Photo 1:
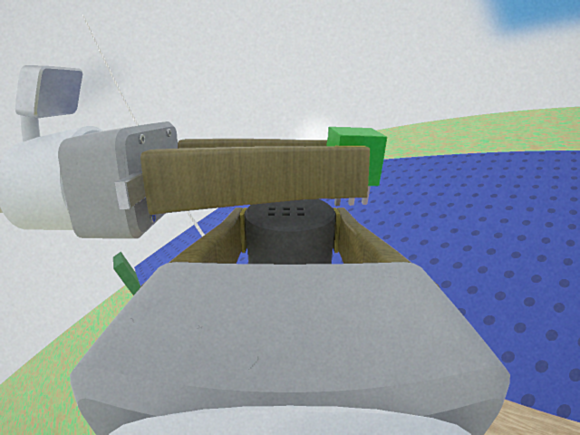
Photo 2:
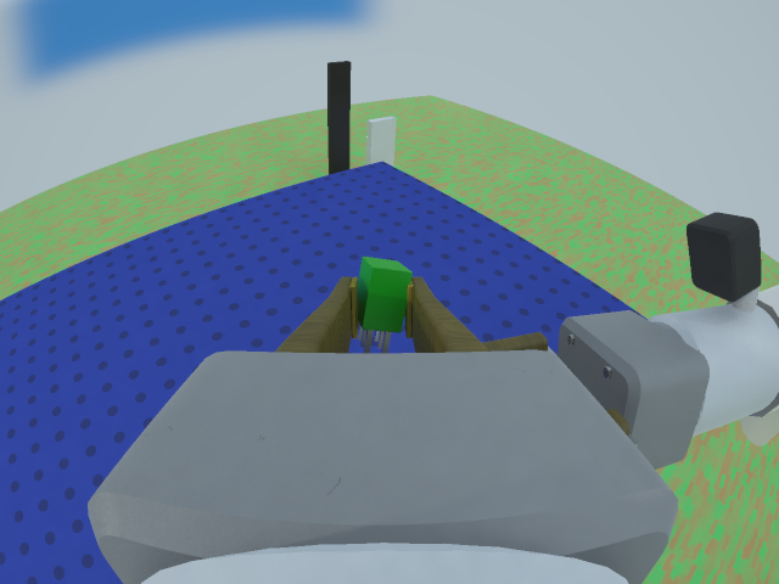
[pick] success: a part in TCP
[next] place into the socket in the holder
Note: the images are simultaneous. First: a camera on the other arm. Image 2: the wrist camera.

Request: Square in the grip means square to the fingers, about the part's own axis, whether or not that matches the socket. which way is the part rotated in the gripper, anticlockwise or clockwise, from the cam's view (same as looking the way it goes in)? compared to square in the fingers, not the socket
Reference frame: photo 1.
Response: anticlockwise
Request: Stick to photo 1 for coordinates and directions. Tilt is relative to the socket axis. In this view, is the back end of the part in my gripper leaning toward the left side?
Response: No
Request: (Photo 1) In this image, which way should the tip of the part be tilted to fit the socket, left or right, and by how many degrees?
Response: Right, 3 degrees
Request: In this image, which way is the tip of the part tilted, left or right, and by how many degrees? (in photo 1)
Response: Left, 3 degrees
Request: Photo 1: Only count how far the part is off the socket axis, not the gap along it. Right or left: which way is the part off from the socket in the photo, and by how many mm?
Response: Right, 34 mm
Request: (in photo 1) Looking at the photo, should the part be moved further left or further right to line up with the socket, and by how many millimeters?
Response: Further left, 34 mm
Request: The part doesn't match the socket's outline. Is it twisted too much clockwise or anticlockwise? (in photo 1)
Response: anticlockwise
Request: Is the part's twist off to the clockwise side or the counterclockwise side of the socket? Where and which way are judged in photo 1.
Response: counterclockwise
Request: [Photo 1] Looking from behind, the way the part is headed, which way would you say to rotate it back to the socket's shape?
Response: Clockwise.
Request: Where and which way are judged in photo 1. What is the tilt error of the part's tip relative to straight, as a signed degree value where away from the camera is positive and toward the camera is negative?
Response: +7°
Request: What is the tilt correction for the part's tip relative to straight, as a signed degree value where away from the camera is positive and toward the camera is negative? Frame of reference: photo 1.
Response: -7°
